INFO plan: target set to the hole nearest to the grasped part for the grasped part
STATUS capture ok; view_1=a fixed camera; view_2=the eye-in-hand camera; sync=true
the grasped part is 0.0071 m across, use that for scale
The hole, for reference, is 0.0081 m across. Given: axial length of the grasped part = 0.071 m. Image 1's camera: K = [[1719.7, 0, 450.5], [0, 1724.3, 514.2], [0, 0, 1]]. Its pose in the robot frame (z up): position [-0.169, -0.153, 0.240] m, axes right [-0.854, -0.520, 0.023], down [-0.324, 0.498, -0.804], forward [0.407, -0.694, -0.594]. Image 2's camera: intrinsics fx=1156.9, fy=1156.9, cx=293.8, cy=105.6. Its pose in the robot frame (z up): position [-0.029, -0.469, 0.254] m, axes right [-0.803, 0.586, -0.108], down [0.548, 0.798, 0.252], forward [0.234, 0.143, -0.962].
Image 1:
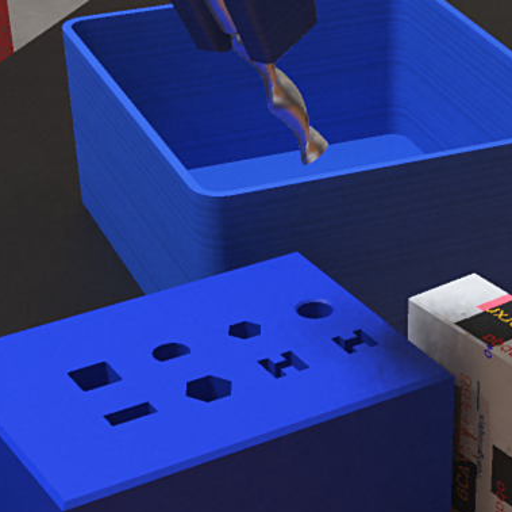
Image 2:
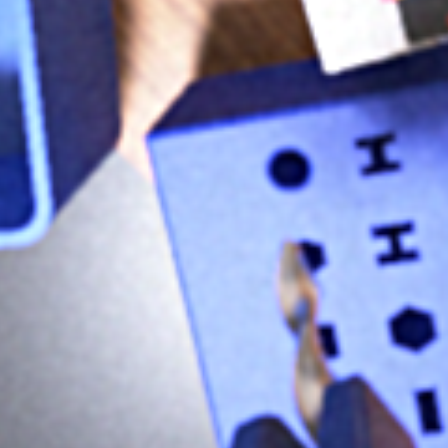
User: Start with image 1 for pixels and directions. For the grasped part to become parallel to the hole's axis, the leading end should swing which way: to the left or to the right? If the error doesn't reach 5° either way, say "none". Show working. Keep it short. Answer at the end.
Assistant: Leading end at (314, 153)
20 mm back along its center line: (277, 89)
If it were straight, that would be at (312, 61)
The difference has a component of 35.3 px to the left
At about 4.99 px/mm, that's 35.3 / 4.99 = 7.1 mm
Its rear end leans asin(7.1 / 20) = 21° that way, so its leading end points to the right
Final answer: Left
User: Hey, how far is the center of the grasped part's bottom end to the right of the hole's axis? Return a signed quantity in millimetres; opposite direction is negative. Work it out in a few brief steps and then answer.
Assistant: Leading end at (314, 153), hole at (314, 308)
Gap along the axis ≈ 39.7 mm
Pushed straight in, it lands at (319, 319)
Its miss has a component of 3.9 px to the right
Scale that way ≈ 4.47 px/mm
Offset = 3.9 / 4.47 = 0.9 mm
Final answer: 0.9
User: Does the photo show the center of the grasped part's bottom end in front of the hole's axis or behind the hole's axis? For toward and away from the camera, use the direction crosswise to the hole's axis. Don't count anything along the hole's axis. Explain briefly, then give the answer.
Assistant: Image 1: leading end at (314, 153), hole at (314, 308)
Image 2: leading end at (291, 252), hole at (289, 169)
Let g be the gap along the axis, d the offset away from image 1's camera, and s the offset to the right in image 1
s ≈ 0.9 mm
In image 1 it looks 32.1 mm out along the axis: 0.87 g + 0.49 d = 32.1
In image 2 it looks 4.7 mm across the axis (right is positive): -1.0 d - 0.02 s = 4.7
Solving: g = 39.6 mm, d = -4.7 mm
Final answer: In front
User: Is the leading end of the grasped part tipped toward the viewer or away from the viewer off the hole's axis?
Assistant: Away
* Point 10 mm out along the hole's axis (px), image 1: (313, 268)
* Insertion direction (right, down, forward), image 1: [-0.02, 0.80, 0.59]
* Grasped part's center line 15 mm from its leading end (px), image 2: (305, 329)
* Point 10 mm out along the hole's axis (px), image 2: (283, 186)
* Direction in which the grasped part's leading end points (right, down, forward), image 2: [-0.14, -0.66, 0.74]
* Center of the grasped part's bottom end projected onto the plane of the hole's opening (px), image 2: (314, 173)
